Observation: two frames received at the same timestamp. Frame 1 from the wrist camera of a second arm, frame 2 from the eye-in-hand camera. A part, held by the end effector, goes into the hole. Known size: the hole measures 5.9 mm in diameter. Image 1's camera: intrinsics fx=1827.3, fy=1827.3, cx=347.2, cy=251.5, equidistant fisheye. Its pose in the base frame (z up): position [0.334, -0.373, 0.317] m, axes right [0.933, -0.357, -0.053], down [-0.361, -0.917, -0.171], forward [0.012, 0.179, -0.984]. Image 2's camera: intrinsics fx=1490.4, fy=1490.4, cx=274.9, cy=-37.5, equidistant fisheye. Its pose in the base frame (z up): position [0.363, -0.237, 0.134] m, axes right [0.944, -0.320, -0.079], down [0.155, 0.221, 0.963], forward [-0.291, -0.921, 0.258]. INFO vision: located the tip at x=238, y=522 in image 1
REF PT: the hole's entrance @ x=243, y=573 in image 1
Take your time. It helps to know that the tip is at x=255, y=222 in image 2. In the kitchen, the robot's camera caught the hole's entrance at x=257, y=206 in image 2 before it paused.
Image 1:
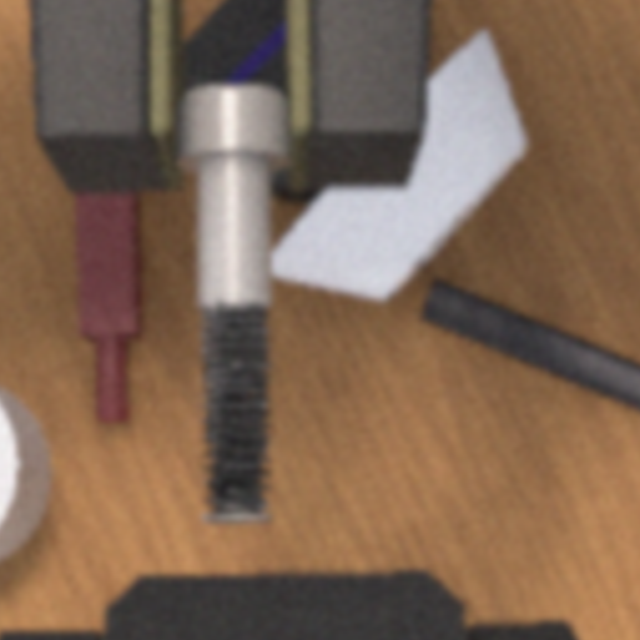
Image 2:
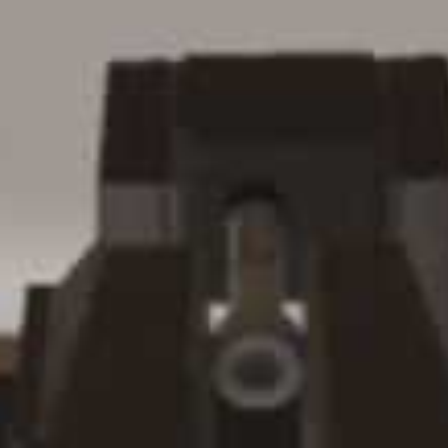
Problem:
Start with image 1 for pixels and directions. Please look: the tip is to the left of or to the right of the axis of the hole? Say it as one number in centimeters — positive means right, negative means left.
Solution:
-0.03
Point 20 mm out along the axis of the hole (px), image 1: x=239, y=273
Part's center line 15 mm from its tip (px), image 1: x=235, y=296
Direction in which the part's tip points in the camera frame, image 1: [0.02, 0.98, -0.17]
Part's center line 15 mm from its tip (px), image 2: x=256, y=293
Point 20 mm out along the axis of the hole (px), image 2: x=259, y=299
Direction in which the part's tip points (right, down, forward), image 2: [-0.02, -0.26, 0.97]
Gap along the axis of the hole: 0.34 cm
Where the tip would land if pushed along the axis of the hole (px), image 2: x=255, y=208
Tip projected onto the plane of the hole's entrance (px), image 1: x=238, y=573
